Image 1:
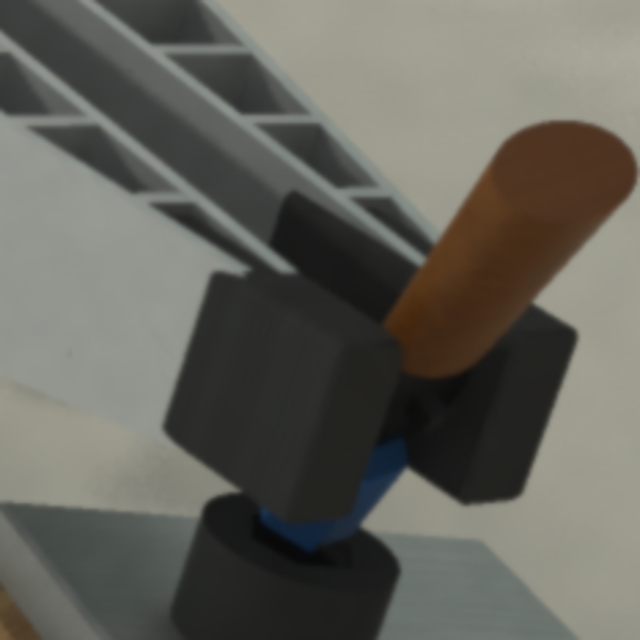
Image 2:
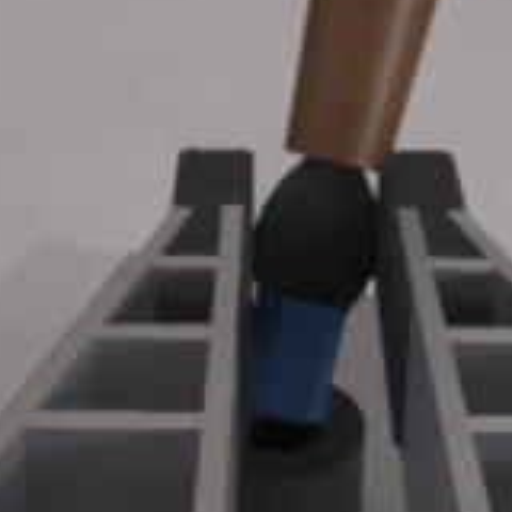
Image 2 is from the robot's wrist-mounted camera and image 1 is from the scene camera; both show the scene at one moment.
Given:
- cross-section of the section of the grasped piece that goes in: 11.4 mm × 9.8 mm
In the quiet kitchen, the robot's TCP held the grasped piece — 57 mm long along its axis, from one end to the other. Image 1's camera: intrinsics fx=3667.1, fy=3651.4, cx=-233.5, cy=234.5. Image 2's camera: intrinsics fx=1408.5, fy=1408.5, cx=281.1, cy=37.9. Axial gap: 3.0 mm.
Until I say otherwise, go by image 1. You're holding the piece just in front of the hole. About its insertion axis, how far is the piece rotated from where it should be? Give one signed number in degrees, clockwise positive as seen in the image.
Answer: -22°

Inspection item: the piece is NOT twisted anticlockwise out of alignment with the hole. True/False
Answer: False

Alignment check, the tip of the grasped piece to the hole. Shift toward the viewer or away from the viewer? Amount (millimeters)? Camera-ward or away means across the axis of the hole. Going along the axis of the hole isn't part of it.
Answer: 1 mm toward

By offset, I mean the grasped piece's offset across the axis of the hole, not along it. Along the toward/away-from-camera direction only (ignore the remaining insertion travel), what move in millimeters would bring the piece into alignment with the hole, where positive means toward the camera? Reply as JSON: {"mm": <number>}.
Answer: {"mm": 1}

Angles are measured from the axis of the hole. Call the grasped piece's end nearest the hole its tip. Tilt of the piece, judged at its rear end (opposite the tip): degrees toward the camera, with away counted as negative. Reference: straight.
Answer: 28°
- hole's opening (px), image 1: [301, 541]
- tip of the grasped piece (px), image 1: [302, 506]
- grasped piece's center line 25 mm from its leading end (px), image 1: [410, 368]
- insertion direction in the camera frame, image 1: [-0.25, 0.90, 0.35]
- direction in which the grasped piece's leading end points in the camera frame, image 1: [-0.30, 0.58, 0.76]
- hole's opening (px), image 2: [280, 423]
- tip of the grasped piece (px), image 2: [277, 410]
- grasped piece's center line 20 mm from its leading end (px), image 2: [315, 245]
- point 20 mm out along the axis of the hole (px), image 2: [283, 280]
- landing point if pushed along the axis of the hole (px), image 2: [276, 431]
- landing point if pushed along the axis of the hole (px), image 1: [293, 532]

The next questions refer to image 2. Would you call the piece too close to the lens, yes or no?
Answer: Yes

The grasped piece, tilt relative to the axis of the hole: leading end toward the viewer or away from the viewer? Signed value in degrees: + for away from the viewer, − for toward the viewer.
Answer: -28

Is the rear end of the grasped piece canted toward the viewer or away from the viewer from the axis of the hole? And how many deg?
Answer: 28 degrees away
